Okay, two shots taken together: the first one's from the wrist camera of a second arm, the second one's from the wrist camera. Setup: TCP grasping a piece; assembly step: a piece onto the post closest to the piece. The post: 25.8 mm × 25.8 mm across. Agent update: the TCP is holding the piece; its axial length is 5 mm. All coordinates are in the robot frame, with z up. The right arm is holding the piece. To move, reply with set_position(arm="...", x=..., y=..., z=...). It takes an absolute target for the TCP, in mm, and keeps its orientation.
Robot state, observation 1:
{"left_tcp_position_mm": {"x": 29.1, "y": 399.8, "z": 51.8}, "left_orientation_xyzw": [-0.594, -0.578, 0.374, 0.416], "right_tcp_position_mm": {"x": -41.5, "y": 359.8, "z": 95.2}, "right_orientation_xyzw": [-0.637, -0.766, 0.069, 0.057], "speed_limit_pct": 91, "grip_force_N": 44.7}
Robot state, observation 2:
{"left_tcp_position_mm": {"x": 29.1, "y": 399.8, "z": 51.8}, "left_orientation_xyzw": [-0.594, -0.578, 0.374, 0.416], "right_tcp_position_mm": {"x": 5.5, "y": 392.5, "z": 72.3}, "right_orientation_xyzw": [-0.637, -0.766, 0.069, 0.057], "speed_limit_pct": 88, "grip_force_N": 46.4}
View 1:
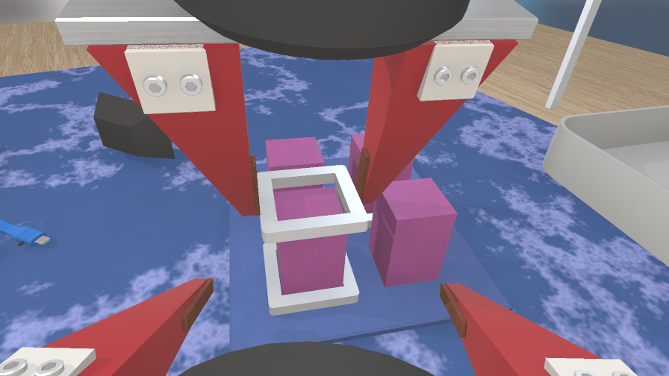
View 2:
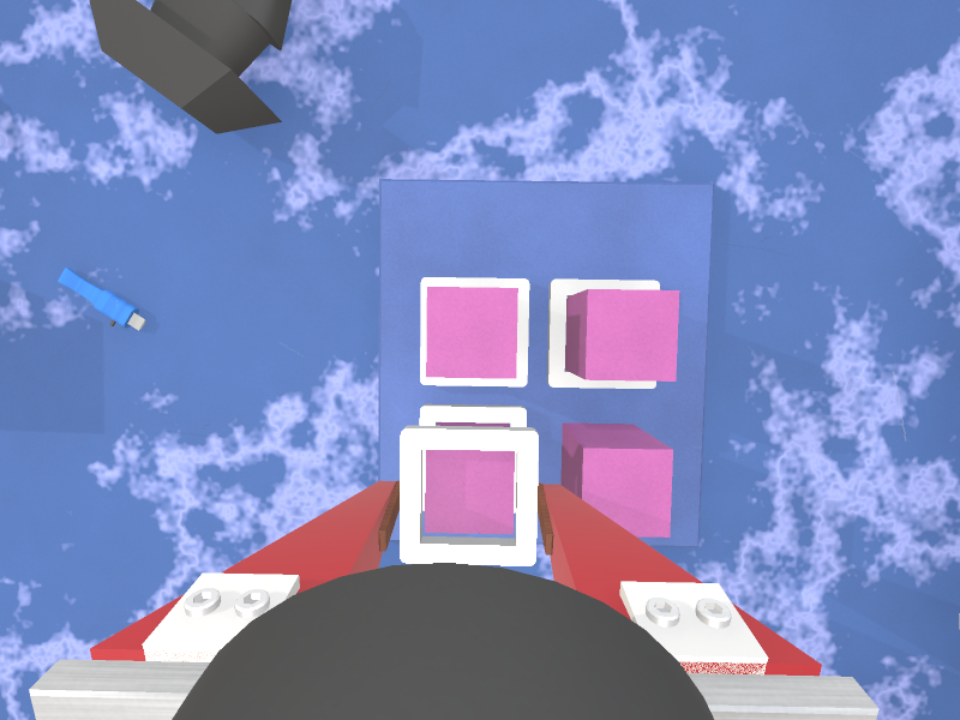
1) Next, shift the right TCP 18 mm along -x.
set_position(arm="right", x=-12.5, y=392.5, z=72.3)
